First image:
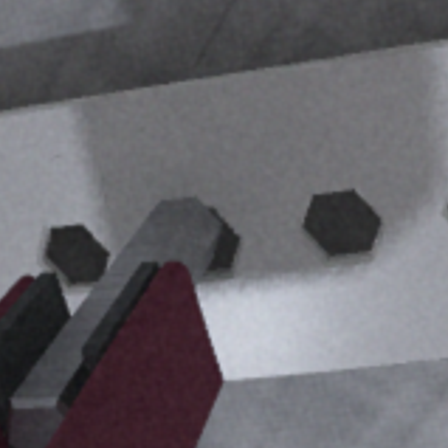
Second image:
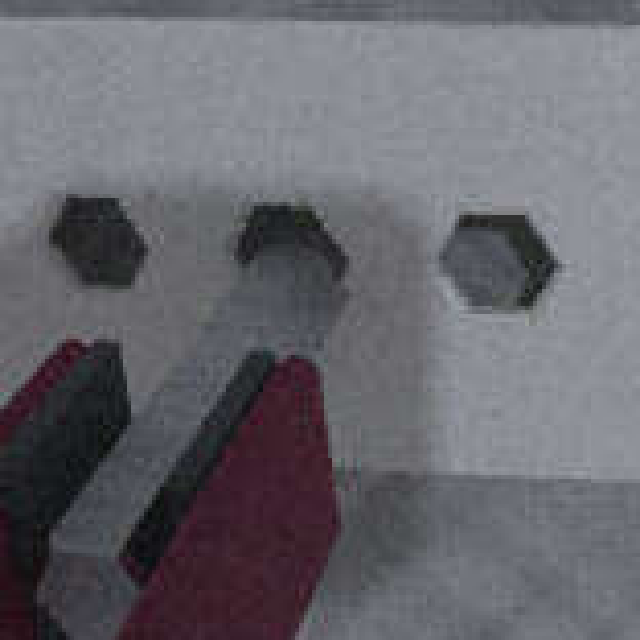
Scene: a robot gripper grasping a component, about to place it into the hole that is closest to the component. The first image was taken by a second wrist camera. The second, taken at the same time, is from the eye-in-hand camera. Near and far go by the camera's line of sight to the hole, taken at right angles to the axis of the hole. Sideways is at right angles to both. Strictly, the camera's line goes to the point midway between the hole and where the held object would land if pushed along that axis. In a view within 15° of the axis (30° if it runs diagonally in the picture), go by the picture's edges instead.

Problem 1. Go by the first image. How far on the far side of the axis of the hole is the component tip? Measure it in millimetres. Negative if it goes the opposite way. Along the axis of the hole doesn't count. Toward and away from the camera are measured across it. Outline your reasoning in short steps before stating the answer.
The first image: tip at (187, 227), hole at (200, 245)
The second image: tip at (298, 289), hole at (285, 259)
Let g be the gap along the axis, d the offset away from the first image's camera, and s the offset to the right in the first image
s ≈ -2.6 mm
In the first image it looks -1.1 mm out along the axis: 0.51 g + 0.86 d + 0.02 s = -1.1
In the second image it looks 1.4 mm out along the axis: 0.5 g - 0.86 d - 0.1 s = 1.4
Solving: g = 0.1 mm, d = -1.3 mm
Final answer: -1.3
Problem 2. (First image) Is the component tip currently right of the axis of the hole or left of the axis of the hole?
left
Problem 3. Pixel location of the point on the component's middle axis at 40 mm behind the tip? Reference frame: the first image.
(72, 404)
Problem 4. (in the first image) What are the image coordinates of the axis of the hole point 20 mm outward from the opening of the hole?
(153, 323)
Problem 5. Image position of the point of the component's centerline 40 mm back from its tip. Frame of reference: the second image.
(130, 549)
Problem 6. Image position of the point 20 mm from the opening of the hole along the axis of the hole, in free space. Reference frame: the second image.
(209, 366)
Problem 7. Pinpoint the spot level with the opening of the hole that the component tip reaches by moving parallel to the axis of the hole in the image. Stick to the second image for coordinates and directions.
(298, 288)
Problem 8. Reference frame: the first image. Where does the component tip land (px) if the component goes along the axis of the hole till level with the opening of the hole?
(187, 227)
